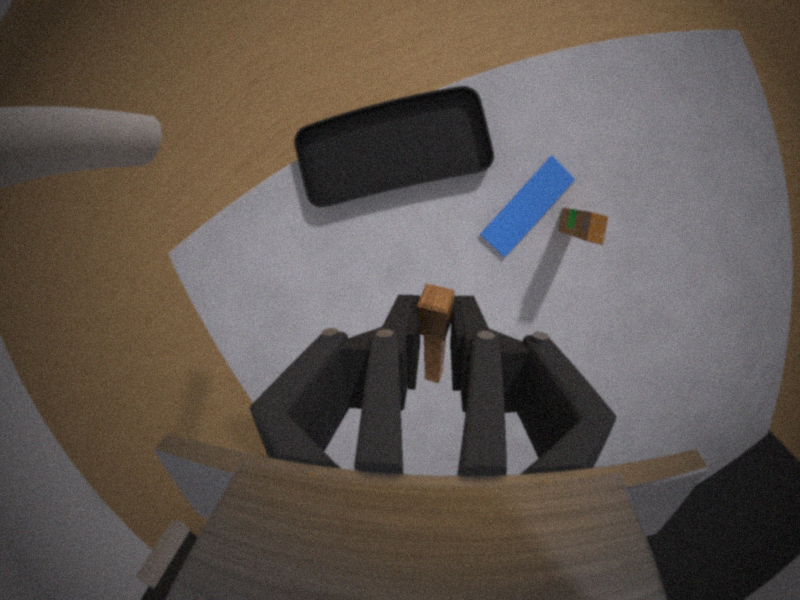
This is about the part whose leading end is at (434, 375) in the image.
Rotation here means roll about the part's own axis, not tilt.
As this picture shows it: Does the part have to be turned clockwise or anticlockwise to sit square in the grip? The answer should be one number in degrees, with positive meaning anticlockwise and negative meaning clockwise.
16

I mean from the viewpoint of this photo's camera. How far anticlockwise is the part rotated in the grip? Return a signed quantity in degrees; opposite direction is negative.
-16

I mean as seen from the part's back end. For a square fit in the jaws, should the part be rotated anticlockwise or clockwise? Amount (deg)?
16° anticlockwise

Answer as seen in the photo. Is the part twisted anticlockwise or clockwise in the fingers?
Clockwise

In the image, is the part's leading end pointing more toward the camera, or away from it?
Away
